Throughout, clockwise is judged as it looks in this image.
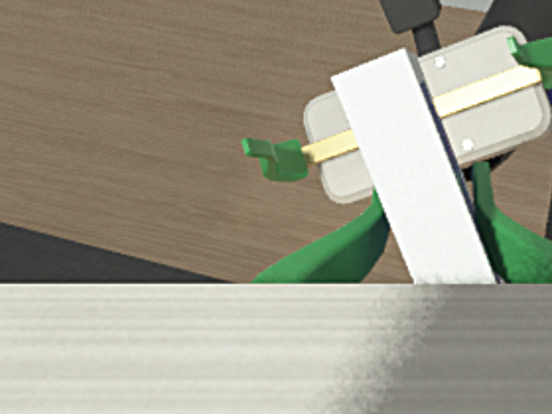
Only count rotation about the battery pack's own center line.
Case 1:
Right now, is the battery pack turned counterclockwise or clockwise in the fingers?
counterclockwise
